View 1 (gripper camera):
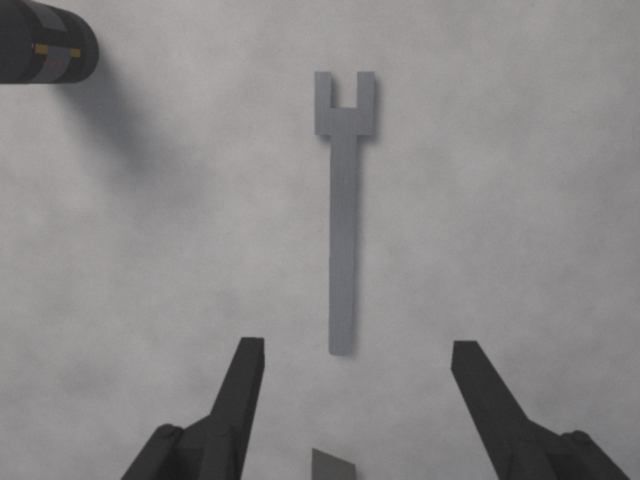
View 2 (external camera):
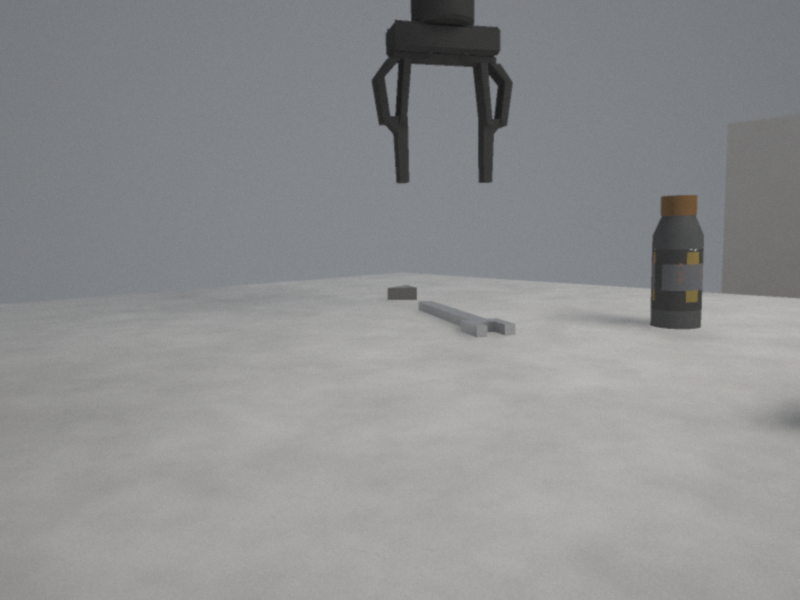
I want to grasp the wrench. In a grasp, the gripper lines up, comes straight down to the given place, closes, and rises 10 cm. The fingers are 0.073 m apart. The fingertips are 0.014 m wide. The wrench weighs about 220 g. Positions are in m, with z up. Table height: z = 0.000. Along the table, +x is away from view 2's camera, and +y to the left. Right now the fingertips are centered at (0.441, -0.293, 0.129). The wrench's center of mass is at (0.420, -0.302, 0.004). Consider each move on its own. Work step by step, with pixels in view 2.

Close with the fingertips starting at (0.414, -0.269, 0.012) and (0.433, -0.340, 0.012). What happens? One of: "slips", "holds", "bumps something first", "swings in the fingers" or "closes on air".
Open fingertips: (423, 310) and (496, 306)
Their height above the table: 0.012 m
Way in: clear.
Between the pads: nothing. They close 0.003 m short of it.
Answer: closes on air

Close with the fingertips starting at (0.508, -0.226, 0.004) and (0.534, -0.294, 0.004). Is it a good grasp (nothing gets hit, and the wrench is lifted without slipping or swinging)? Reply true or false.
Open fingertips: (380, 307) and (441, 303)
Their height above the table: 0.004 m
Way in: clear.
Between the pads: nothing. They close 0.003 m to the side of it.
Answer: false
